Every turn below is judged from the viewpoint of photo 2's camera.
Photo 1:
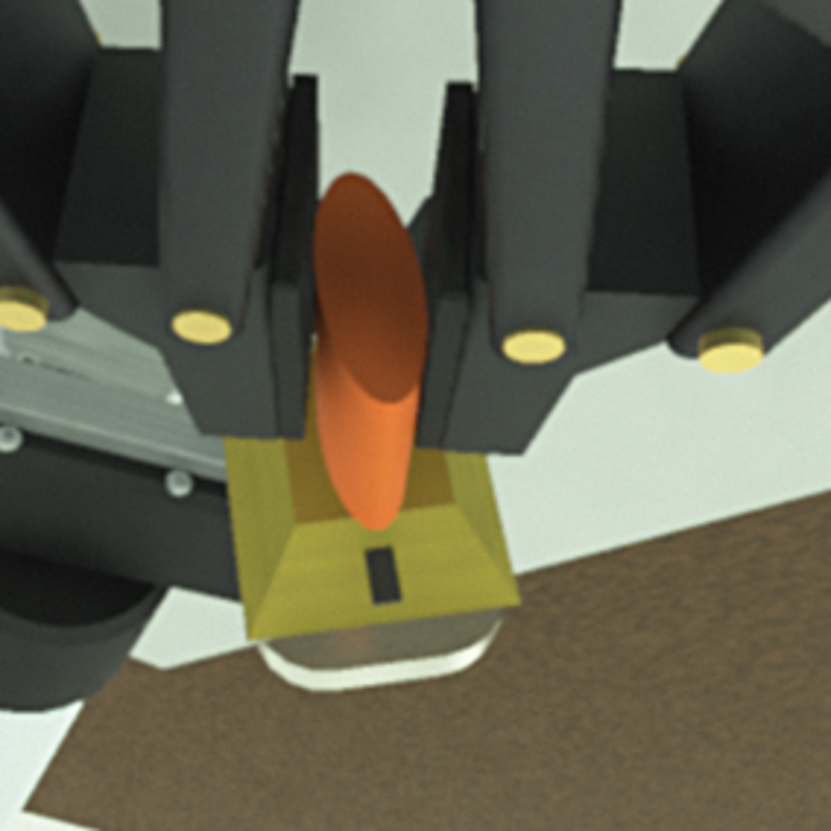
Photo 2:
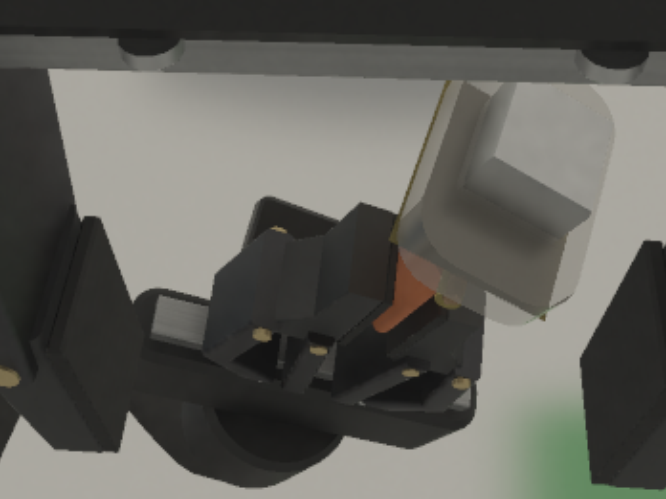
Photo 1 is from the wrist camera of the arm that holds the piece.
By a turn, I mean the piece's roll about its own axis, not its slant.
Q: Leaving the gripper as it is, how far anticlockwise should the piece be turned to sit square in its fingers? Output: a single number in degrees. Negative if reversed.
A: 12.5
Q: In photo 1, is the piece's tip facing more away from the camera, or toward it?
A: Away
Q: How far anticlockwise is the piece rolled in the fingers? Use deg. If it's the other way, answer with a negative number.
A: -12.5
